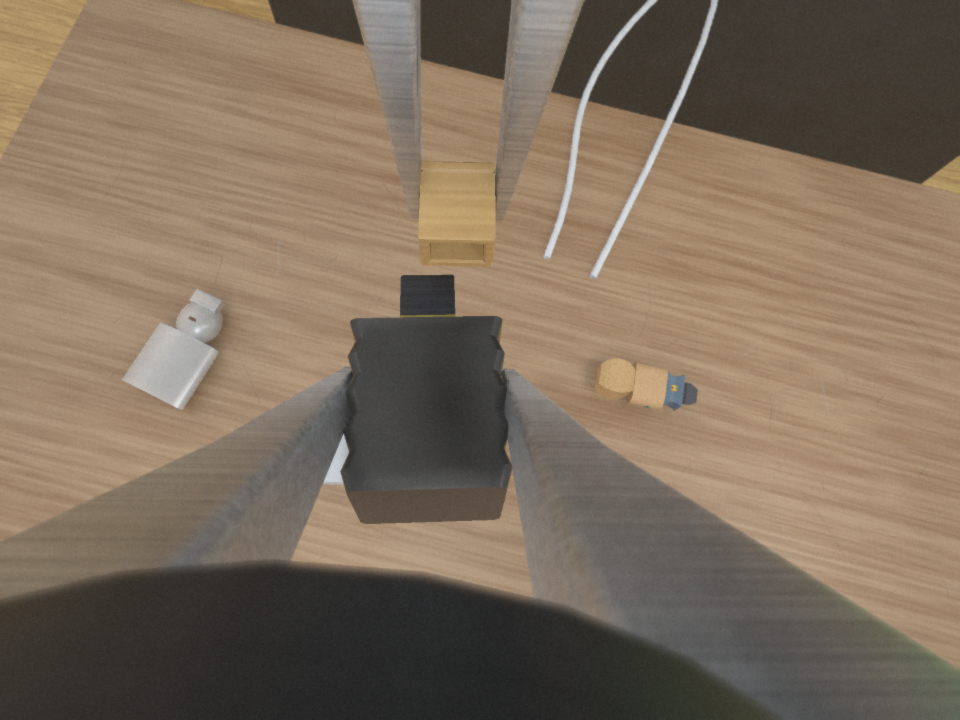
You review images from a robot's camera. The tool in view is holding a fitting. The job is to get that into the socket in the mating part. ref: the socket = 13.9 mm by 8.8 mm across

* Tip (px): (428, 284)
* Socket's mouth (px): (456, 253)
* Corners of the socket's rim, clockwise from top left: (429, 244), (484, 245), (482, 262), (430, 261)
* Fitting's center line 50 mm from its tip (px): (428, 469)
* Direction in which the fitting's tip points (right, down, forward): [-0.04, -0.88, 0.48]
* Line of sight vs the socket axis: 60 degrees
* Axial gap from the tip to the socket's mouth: 0.0076 m
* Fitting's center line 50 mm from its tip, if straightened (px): (421, 477)
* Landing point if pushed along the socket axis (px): (428, 258)
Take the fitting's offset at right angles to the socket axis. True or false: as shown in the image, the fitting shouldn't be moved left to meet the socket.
True
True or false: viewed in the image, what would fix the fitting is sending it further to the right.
True
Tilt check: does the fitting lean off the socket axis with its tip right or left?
Left
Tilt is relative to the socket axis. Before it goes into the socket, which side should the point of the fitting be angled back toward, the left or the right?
It should be angled back toward the right.
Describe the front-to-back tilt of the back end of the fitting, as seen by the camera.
Leaning toward the camera
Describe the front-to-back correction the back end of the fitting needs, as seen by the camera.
Leaning away from the camera
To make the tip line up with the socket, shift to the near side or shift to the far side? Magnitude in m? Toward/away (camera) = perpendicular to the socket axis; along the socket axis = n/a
Near side, 0.0031 m
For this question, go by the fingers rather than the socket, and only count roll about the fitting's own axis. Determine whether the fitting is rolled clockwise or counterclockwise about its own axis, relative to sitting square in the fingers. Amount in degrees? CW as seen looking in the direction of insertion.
0 degrees
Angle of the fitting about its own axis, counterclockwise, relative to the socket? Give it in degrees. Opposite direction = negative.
0
